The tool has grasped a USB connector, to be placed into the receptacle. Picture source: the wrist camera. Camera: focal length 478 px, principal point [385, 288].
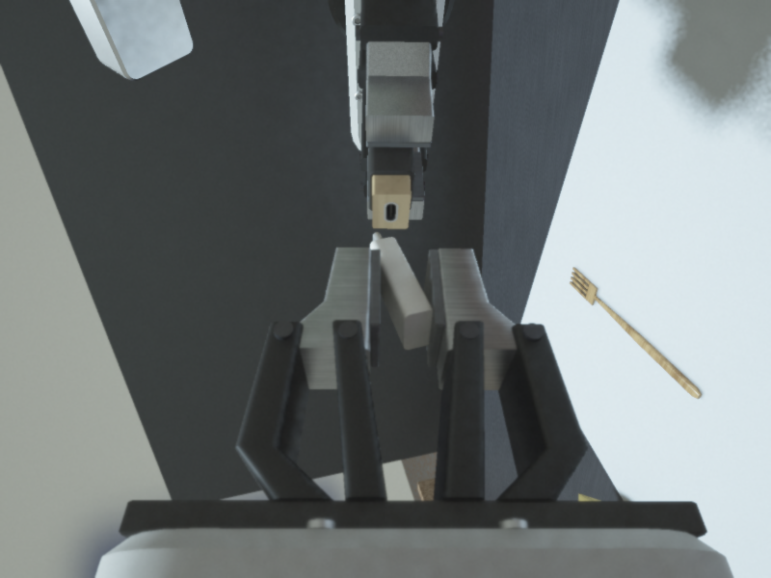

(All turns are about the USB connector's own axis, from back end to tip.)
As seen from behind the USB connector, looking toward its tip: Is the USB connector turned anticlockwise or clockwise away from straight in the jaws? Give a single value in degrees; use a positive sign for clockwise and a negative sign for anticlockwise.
-1
